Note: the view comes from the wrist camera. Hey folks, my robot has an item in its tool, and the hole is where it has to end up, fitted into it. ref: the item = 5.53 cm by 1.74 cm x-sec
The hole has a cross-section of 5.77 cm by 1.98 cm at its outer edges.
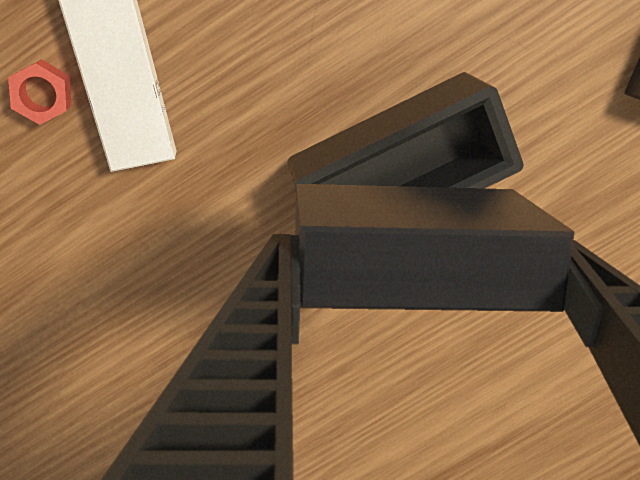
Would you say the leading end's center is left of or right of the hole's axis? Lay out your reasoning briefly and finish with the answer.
Leading end at [402, 218], hole at [411, 175]
Gap along the axis ≈ 38.4 mm
Pushed straight in, it lands at [374, 175]
Its miss has a component of 37.2 px left
Scale that way ≈ 3.19 px/mm
Offset = 37.2 / 3.19 = 11.7 mm
Answer: Left
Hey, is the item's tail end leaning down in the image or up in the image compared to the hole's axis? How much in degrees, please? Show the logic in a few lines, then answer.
Leading end at [402, 218]
30 mm back along its center line: [424, 253]
If it were straight, that would be at [434, 266]
The difference has a component of 13.3 px up in the image
At about 4.2 px/mm, that's 13.3 / 4.2 = 3.2 mm
Its tail end leans asin(3.2 / 30) = 6° that way, so its leading end points down in the image
Answer: Up, 6°
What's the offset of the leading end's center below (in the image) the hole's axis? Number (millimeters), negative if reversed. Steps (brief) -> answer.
Leading end at [402, 218], hole at [411, 175]
Gap along the axis ≈ 38.4 mm
Pushed straight in, it lands at [374, 175]
Its miss has a component of 2.0 px up in the image
Scale that way ≈ 3.12 px/mm
Offset = 2.0 / 3.12 = 0.6 mm
Answer: -0.6
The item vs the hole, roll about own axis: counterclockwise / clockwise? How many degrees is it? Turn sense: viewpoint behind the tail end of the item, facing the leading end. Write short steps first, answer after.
Across its leading end, its midline runs from [299, 216] to [504, 221]
Matched to the hole, that would run from [309, 262] to [498, 174]
So it's rolled about 27° clockwise
Answer: Clockwise, 27°
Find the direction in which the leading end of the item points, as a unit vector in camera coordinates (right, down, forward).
[-0.06, -0.28, 0.96]
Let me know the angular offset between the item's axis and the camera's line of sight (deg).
17°
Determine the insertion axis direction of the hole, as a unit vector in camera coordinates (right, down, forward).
[-0.13, -0.38, 0.92]
